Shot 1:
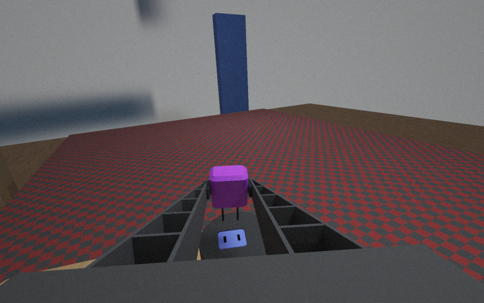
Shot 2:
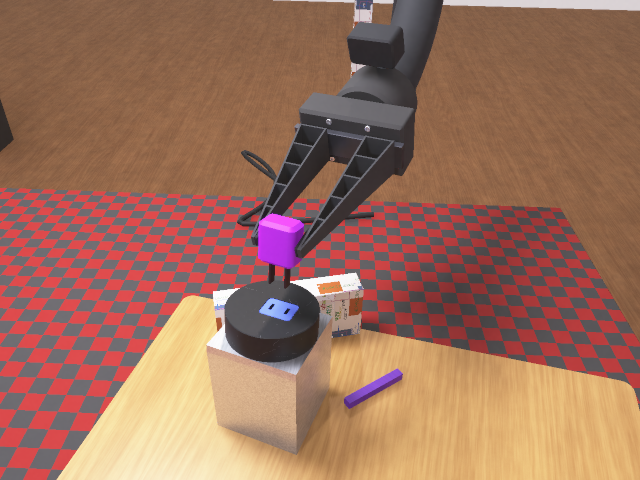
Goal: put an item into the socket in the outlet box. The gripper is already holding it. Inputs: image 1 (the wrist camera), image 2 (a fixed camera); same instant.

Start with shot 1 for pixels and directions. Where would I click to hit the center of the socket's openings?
(231, 238)
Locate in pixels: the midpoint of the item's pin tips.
(230, 218)
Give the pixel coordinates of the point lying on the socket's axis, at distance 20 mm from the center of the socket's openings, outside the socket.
(230, 221)
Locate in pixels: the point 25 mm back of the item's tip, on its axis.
(229, 196)
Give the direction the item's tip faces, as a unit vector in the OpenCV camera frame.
[0.00, 0.87, 0.50]
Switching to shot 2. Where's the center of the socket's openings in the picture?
(279, 309)
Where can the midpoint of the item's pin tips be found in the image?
(279, 284)
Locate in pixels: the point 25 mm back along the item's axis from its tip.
(280, 253)
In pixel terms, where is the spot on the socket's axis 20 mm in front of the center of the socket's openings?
(279, 287)
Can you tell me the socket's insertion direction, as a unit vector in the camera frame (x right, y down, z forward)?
[-0.06, 0.86, 0.51]
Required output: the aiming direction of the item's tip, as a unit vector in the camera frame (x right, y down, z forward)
[-0.07, 0.90, 0.43]
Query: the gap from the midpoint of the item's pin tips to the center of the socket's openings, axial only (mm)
22.9
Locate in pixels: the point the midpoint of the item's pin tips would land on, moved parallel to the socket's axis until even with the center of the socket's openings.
(278, 309)
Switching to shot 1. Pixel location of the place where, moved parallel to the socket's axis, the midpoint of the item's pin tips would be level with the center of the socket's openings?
(231, 237)
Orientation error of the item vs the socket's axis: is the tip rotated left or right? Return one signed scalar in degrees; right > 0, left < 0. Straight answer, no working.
-1.3
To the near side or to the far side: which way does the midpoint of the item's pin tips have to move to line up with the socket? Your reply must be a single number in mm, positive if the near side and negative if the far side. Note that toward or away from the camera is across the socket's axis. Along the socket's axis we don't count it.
+1.2
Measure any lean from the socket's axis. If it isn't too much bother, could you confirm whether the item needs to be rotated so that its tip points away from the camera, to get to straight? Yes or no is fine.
No
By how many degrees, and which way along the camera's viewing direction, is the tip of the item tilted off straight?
4.4° away from the camera
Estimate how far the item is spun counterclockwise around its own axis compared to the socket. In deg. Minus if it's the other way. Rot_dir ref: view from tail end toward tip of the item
-4.0
